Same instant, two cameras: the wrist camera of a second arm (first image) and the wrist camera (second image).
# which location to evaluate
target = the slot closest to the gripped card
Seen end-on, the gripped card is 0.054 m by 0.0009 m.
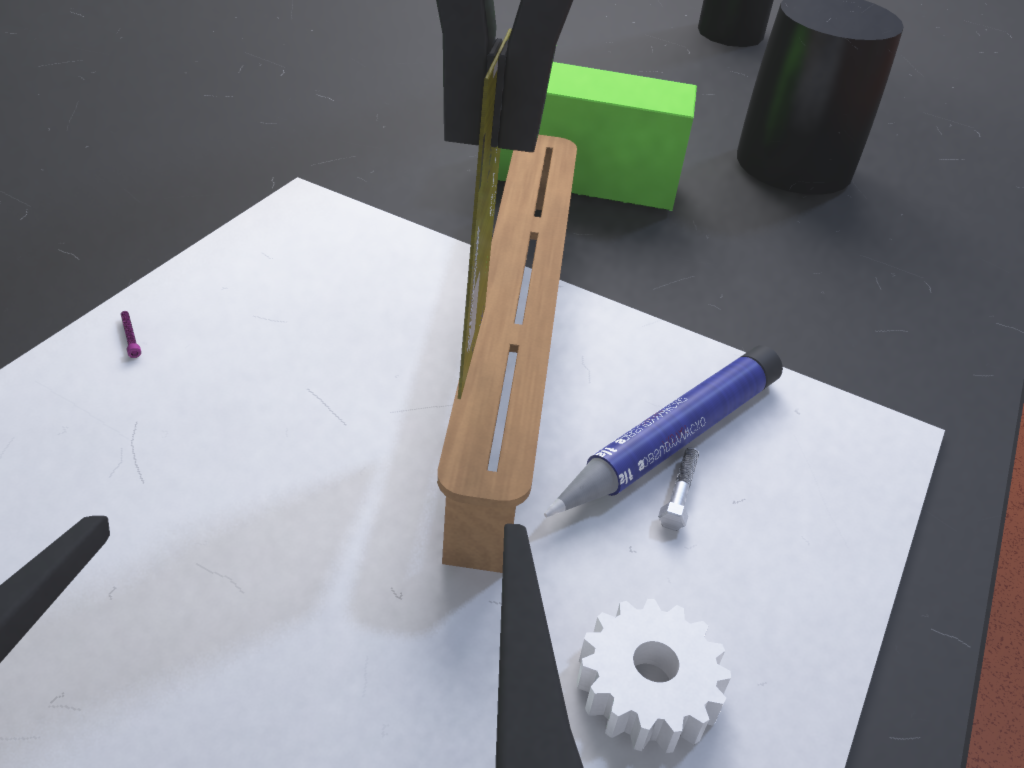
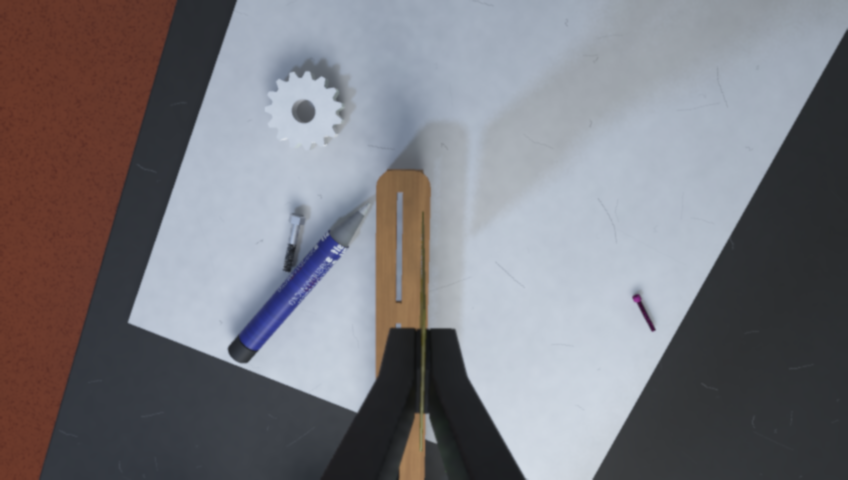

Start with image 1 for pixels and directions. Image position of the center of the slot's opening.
(503, 403)
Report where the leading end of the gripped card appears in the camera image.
(472, 350)
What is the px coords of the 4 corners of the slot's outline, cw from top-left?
(510, 344), (518, 345), (496, 471), (487, 469)
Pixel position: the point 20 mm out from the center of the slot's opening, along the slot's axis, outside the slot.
(509, 352)
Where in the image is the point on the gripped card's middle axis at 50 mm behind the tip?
(487, 189)
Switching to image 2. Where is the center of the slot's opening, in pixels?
(399, 248)
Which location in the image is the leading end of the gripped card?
(421, 266)
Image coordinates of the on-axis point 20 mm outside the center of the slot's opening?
(397, 259)
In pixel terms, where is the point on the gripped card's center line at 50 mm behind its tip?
(422, 323)
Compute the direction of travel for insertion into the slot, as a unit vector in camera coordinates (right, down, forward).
[0.00, -0.20, 0.98]
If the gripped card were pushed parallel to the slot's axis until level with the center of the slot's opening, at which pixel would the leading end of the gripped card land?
(421, 257)
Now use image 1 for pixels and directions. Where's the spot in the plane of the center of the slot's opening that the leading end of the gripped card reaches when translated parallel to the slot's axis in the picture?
(469, 388)
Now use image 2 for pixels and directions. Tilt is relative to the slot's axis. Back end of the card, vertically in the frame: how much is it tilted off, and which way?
10°, down
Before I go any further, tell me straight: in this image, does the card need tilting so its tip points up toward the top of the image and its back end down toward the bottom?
No
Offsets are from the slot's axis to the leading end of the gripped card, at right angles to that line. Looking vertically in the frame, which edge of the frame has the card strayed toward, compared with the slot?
The bottom edge
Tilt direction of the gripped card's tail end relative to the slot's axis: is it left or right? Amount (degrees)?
0 degrees
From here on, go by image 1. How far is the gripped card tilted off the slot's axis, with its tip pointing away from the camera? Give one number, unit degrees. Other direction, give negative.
-10
